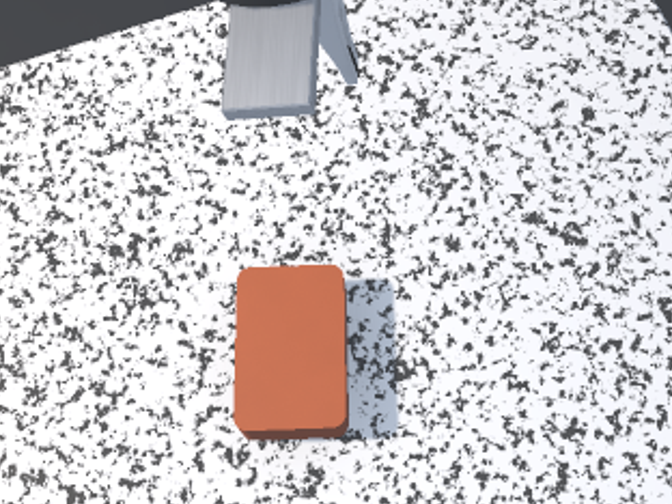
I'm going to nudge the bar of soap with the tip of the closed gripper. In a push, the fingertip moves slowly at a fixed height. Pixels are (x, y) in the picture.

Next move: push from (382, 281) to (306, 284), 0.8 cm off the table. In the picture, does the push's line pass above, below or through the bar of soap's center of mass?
Above it

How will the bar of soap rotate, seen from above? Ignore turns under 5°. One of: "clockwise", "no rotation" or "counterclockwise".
counterclockwise
